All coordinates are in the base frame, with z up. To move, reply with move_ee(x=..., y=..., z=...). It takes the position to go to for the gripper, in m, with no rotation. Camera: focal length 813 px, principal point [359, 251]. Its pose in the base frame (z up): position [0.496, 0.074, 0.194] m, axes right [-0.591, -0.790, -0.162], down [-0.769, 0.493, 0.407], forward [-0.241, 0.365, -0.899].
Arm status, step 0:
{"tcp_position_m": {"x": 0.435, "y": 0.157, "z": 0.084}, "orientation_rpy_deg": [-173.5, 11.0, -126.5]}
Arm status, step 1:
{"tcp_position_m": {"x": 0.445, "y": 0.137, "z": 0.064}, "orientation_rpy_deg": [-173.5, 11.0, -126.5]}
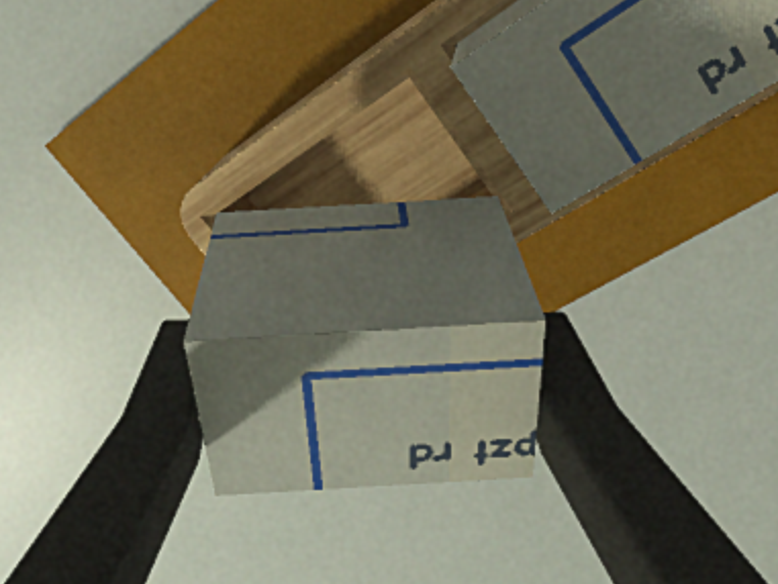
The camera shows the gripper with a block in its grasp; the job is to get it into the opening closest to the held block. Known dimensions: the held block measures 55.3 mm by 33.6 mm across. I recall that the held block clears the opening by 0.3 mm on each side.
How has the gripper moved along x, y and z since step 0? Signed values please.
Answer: {"x": 0.010, "y": -0.020, "z": -0.020}
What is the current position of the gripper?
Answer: {"x": 0.445, "y": 0.137, "z": 0.064}
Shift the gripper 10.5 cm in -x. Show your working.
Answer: Now at {"x": 0.445, "y": 0.137, "z": 0.064}
Move by {"x": -0.105, "y": 0.000, "z": 0.000}
x: 0.445 - 0.105 = 0.340
y: 0.137 + 0.000 = 0.137
z: 0.064 + 0.000 = 0.064
Answer: move_ee(x=0.340, y=0.137, z=0.064)
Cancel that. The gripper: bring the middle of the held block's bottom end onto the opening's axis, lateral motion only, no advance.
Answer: move_ee(x=0.453, y=0.137, z=0.064)
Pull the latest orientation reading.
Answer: [-173.5, 11.0, -126.5]
